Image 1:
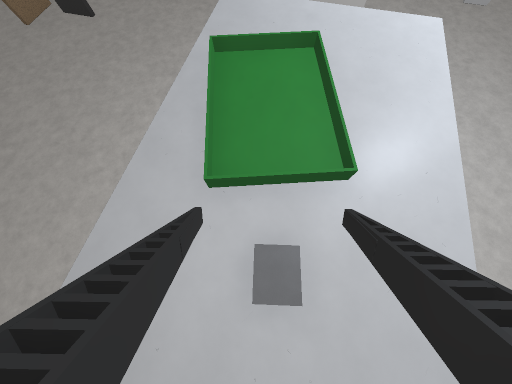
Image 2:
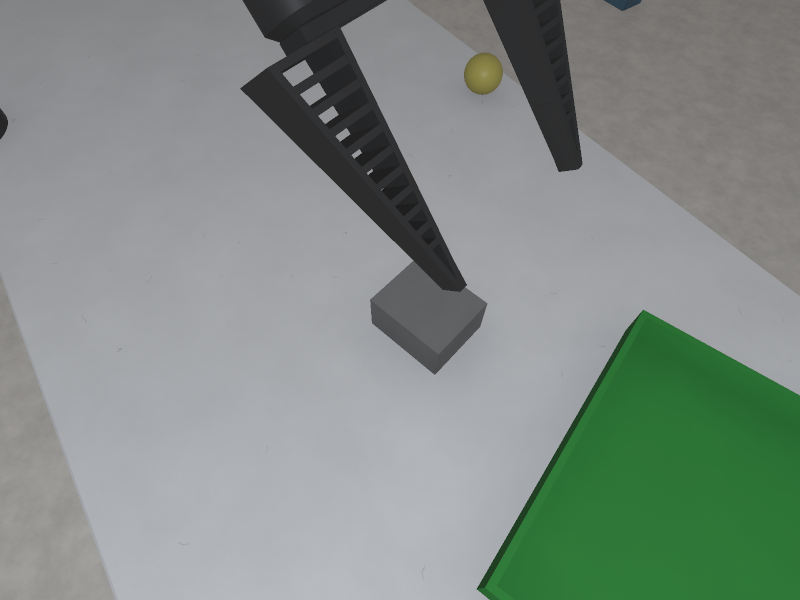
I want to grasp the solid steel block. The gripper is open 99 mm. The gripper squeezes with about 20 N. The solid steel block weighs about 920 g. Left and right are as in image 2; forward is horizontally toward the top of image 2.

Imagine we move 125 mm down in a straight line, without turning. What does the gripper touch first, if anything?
Nothing
